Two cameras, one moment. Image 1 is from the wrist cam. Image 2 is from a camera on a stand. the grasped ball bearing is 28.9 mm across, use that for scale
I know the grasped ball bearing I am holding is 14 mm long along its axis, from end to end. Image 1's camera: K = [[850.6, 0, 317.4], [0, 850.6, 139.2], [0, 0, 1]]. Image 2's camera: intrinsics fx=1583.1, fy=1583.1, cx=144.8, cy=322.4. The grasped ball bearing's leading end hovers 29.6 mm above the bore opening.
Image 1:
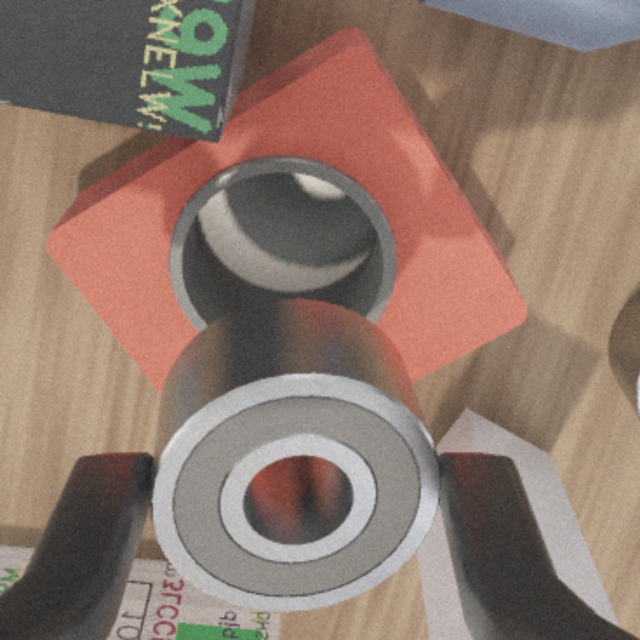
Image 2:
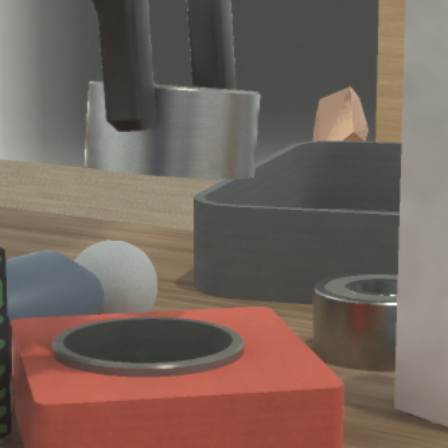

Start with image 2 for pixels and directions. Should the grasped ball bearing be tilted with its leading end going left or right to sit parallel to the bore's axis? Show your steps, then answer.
Leading end at (169, 170)
10 mm back along its center line: (173, 111)
If it were straight, that would be at (168, 111)
The difference has a component of 4.4 px right
At about 5.95 px/mm, that's 4.4 / 5.95 = 0.7 mm
Its tail end leans asin(0.7 / 10) = 4° that way, so its leading end points left
=> right
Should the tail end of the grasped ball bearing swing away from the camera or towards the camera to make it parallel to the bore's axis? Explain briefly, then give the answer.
If it were straight, the grasped ball bearing would be seen about 81° from end-on
It's seen about 86° from end-on
Its tail end leans 86 - 81 = 5° away from the camera, so its leading end points towards the camera
=> towards
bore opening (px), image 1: (282, 267)
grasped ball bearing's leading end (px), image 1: (287, 410)
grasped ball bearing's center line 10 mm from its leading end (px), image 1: (295, 471)
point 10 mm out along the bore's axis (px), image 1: (279, 300)
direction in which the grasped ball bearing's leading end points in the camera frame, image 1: [-0.11, -0.33, 0.94]
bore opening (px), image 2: (148, 339)
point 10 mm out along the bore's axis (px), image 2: (147, 283)
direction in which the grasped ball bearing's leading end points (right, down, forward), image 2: [-0.06, 0.98, 0.16]
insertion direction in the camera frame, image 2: [0.01, 0.97, 0.25]
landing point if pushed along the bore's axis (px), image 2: (170, 339)
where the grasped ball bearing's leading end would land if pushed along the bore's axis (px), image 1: (294, 289)
